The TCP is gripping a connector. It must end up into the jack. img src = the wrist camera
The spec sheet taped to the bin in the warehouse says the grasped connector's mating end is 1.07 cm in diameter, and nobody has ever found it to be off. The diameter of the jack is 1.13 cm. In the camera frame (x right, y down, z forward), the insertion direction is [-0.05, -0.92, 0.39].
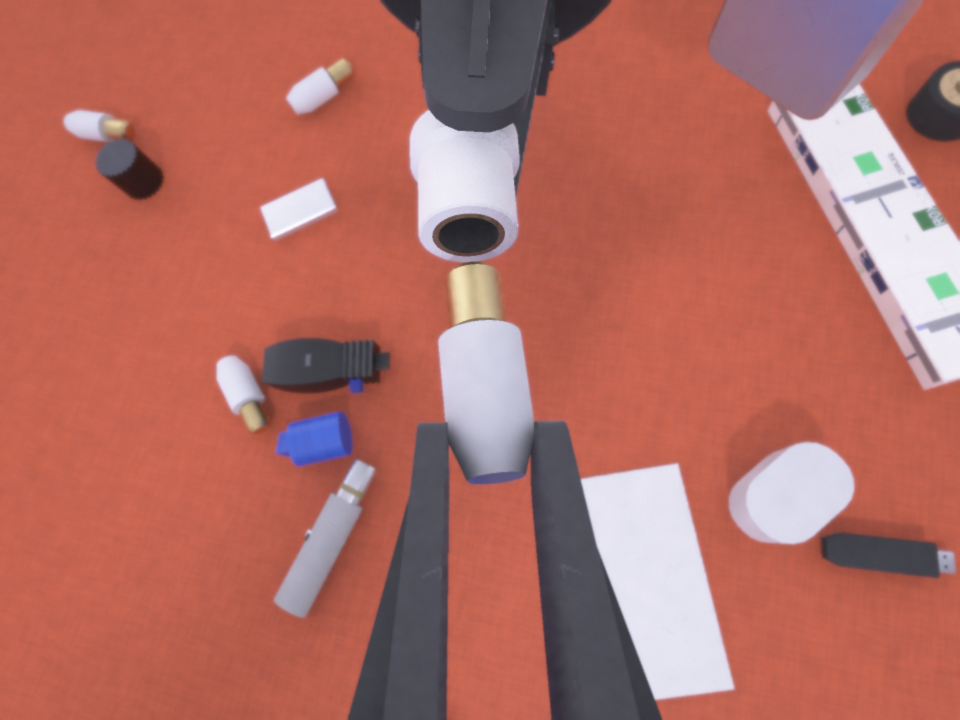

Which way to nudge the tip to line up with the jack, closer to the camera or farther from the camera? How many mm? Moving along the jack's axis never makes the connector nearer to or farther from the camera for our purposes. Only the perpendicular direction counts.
4.8 mm closer
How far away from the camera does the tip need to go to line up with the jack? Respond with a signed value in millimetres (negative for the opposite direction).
-4.8
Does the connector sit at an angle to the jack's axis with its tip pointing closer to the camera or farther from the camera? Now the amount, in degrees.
0°
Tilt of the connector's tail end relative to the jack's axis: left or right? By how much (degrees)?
3° right
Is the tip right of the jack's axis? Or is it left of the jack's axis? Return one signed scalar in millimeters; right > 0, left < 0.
0.2
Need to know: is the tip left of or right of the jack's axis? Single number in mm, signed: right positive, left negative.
0.2
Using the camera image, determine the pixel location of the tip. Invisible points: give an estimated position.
[471, 272]
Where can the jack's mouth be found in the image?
[468, 236]
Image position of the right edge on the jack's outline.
[498, 234]
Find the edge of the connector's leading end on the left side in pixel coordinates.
[452, 274]
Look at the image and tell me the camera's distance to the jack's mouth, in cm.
10.9 cm
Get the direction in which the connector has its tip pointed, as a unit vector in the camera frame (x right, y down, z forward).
[-0.11, -0.92, 0.38]
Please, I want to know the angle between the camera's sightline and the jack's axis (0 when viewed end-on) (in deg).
55
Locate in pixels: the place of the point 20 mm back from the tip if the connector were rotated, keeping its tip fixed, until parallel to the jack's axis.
[476, 369]
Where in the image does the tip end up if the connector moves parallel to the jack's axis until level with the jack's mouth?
[470, 250]
